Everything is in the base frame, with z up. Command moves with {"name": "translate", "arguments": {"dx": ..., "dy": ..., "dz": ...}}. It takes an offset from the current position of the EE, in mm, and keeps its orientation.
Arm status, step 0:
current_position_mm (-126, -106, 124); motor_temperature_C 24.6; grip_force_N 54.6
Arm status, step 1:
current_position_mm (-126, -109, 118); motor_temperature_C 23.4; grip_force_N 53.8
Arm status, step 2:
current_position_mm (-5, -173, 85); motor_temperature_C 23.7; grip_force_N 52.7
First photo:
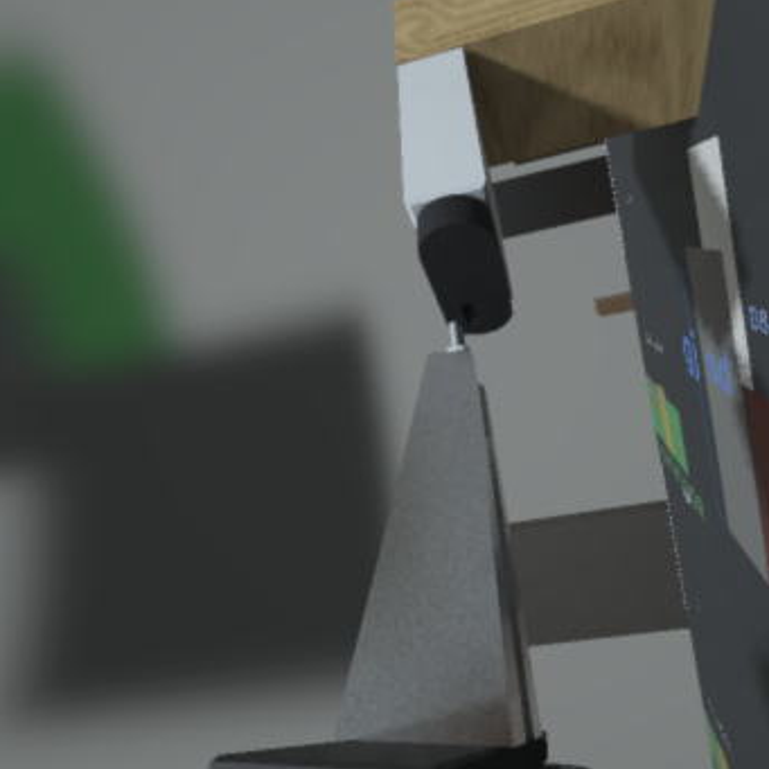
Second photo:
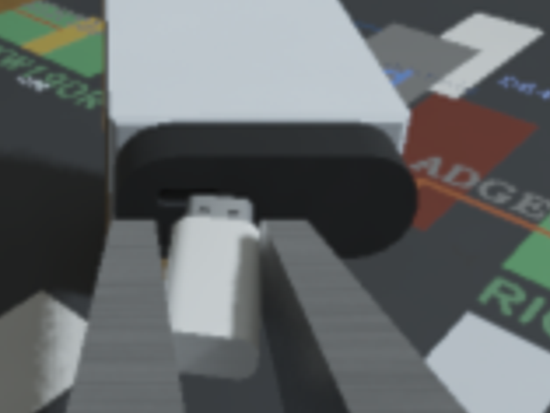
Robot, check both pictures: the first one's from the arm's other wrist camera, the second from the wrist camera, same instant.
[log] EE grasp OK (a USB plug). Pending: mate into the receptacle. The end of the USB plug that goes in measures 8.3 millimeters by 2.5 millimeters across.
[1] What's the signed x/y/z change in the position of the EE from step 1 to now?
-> (121, -64, -33)
